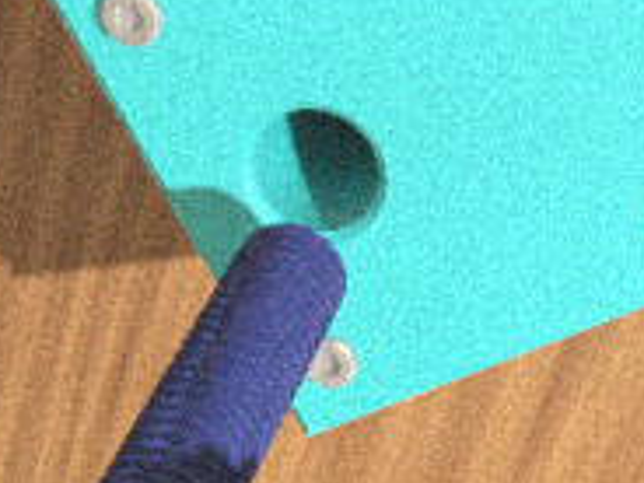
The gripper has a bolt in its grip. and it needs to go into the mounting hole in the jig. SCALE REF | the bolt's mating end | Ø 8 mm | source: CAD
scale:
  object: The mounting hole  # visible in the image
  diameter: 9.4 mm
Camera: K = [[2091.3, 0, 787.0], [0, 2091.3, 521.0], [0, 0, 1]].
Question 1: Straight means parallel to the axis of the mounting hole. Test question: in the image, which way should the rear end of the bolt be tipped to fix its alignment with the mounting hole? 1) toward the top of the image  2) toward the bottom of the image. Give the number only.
1
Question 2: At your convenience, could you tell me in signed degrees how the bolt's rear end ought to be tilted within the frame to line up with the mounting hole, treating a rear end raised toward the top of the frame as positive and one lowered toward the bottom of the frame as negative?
+6°
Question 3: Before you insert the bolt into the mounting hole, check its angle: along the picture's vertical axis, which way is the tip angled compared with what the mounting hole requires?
Up
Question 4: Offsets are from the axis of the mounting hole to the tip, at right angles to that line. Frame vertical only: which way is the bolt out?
Toward the bottom
